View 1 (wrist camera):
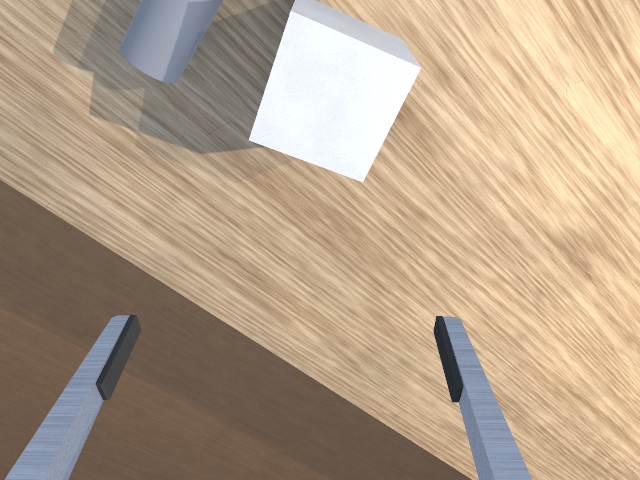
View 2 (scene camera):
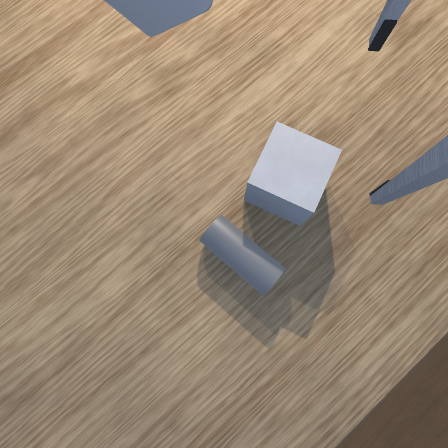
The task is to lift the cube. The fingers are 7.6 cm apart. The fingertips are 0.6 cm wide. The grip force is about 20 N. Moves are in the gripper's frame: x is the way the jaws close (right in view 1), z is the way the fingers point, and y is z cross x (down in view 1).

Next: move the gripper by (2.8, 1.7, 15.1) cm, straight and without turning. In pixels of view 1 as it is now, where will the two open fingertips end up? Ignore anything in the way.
(289, 147) and (427, 147)

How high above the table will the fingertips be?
1.2 cm

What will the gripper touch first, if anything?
Nothing
